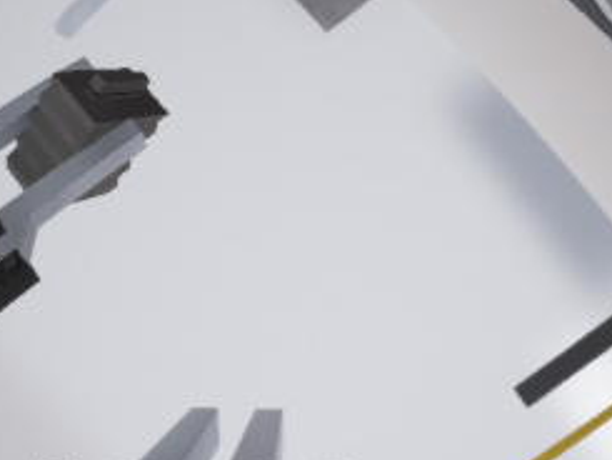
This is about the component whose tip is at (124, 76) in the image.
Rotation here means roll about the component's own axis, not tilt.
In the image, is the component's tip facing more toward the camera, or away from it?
toward

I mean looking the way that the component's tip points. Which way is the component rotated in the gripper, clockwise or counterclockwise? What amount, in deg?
9° clockwise
